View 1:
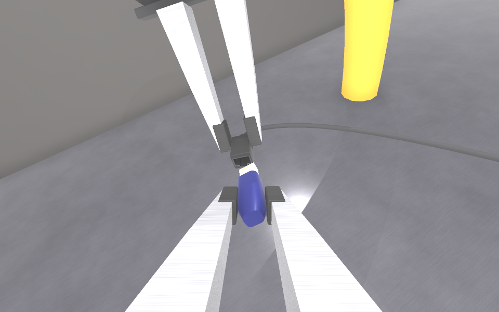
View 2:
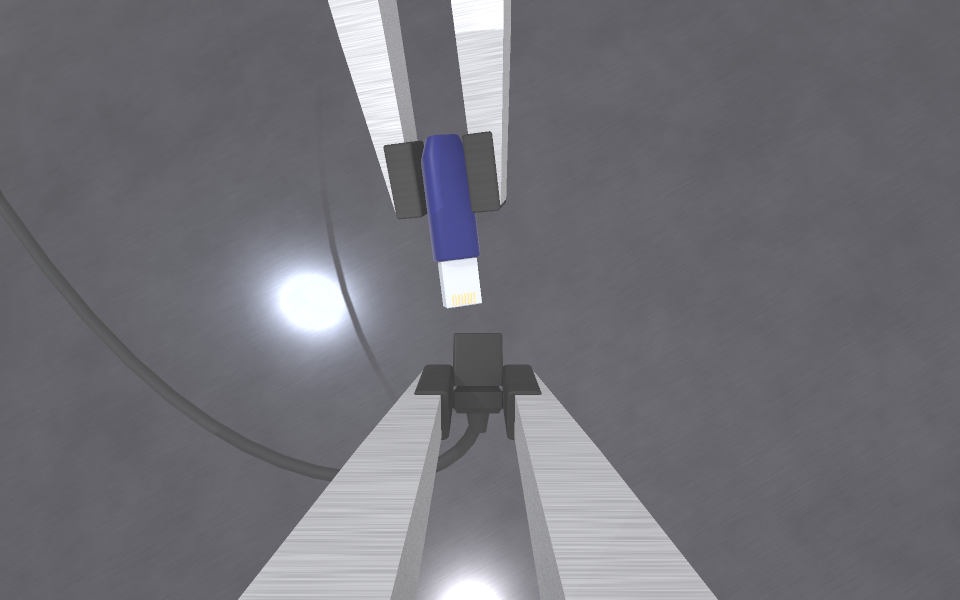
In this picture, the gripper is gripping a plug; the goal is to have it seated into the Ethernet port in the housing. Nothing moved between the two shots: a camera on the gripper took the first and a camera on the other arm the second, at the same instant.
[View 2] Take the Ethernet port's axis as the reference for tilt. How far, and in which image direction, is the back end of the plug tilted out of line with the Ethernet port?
7° to the left

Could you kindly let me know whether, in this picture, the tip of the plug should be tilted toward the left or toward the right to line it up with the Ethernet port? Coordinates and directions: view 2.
The tip should be tilted toward the left.

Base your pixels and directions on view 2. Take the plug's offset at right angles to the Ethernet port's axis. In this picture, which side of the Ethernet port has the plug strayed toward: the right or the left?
It has strayed toward the left.

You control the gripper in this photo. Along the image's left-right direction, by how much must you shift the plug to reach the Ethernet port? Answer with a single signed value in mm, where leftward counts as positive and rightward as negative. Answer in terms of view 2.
-5 mm

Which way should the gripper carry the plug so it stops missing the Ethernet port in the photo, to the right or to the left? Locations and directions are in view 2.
It should carry it to the right.

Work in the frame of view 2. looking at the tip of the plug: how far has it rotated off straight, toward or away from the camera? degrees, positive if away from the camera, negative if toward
+17°

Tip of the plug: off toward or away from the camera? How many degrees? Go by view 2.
Away, 17°

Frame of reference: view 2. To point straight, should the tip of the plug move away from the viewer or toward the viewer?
toward
